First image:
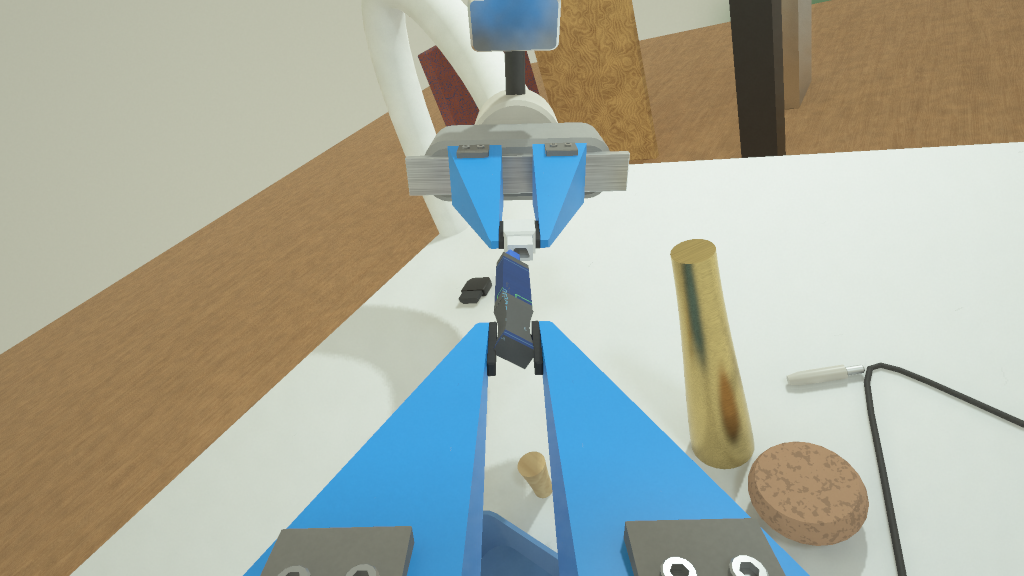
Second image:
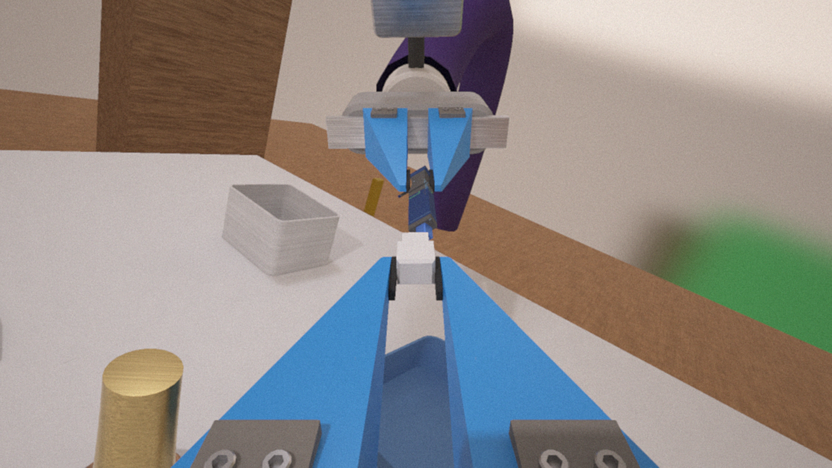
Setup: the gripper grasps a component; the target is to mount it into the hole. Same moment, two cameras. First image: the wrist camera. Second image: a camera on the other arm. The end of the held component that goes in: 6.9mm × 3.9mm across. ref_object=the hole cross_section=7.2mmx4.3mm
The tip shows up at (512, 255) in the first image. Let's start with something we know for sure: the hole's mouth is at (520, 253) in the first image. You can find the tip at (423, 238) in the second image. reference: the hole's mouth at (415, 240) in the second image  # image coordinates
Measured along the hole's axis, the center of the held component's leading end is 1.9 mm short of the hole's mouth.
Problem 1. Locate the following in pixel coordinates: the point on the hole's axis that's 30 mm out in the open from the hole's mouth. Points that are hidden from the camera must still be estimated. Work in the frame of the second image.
(414, 209)
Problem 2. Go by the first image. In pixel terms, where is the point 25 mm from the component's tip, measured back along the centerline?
(512, 283)
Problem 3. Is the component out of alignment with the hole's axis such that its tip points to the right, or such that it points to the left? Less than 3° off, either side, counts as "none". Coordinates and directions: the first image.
none
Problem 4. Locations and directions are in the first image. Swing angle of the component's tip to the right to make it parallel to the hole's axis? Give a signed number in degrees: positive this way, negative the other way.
0
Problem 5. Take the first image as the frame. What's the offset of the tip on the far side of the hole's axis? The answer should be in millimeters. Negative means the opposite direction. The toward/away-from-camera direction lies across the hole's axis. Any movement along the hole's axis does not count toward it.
0.1
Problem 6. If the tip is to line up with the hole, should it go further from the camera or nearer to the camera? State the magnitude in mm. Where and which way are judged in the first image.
0.1 mm nearer
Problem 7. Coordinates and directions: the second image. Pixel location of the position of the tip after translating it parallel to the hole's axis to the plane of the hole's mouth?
(423, 240)
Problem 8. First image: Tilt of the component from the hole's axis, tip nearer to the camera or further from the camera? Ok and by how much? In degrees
3° further
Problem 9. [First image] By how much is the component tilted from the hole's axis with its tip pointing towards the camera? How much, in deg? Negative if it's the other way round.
-3
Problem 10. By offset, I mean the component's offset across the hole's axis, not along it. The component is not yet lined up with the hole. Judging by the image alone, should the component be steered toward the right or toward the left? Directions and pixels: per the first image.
Toward the right
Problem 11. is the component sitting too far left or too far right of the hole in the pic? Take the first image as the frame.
too far left
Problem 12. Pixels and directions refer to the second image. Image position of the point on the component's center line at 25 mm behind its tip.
(421, 210)
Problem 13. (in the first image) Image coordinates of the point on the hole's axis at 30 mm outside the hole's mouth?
(522, 290)
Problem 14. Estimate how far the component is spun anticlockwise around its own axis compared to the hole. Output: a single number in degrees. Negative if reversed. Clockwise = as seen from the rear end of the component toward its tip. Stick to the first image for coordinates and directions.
-32
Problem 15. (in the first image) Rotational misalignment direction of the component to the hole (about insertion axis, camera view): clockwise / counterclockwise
clockwise
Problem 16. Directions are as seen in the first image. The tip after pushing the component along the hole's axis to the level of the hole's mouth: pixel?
(512, 253)
